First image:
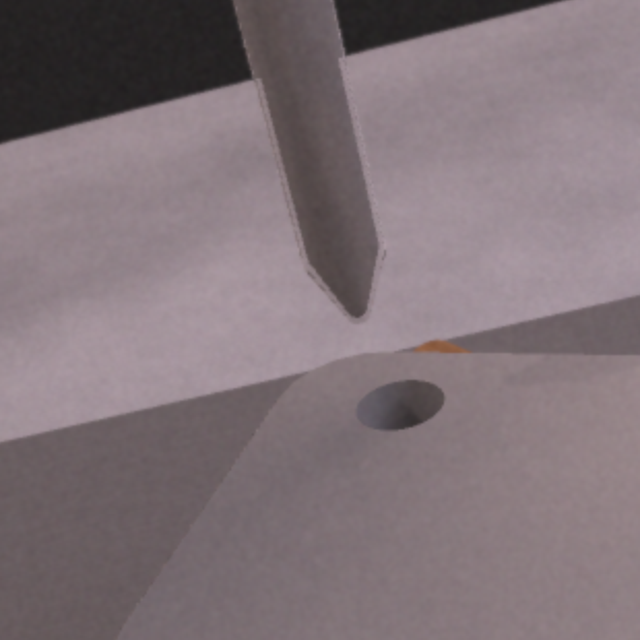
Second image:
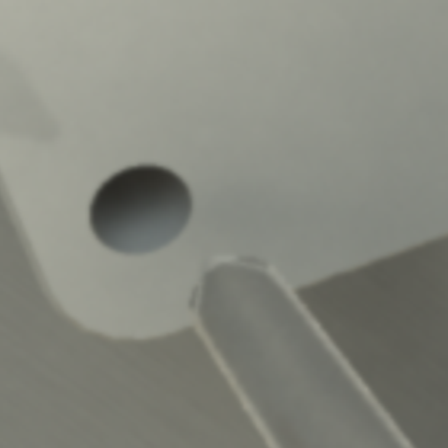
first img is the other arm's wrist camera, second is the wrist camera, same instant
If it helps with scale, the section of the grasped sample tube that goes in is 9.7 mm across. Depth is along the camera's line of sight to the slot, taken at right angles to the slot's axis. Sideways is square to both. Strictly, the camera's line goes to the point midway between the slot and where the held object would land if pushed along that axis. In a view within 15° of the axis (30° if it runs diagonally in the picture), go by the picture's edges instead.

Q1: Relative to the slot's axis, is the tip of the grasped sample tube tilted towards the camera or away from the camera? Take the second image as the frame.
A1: away
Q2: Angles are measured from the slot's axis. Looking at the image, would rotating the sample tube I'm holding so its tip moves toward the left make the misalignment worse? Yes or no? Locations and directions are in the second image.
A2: Yes
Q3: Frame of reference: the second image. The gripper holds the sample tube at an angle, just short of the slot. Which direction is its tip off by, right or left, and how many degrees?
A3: Left, 6 degrees
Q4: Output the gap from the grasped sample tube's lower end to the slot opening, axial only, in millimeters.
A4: 15.7 mm
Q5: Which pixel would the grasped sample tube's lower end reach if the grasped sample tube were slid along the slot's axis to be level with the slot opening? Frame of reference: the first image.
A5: (383, 427)
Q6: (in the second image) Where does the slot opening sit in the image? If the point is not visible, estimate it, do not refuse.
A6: (140, 210)
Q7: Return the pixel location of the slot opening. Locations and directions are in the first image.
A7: (400, 404)
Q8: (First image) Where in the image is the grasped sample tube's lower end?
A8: (359, 317)
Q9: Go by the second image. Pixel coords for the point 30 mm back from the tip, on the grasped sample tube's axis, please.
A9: (307, 403)
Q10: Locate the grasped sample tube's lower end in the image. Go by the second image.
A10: (212, 265)
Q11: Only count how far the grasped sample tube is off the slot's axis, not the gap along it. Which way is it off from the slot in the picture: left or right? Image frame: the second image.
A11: Right
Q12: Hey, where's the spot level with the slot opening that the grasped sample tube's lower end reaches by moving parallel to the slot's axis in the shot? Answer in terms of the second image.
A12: (185, 198)
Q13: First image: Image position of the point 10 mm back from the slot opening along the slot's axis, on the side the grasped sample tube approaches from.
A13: (386, 337)
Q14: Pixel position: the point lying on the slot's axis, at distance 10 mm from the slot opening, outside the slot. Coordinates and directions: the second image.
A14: (154, 252)
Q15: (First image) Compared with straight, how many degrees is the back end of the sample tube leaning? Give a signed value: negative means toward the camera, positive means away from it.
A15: -6°
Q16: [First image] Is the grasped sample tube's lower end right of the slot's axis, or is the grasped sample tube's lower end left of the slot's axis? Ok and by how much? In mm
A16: left, 2.7 mm
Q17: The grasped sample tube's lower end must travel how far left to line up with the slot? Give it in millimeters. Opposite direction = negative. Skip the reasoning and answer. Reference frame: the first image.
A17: -2.7
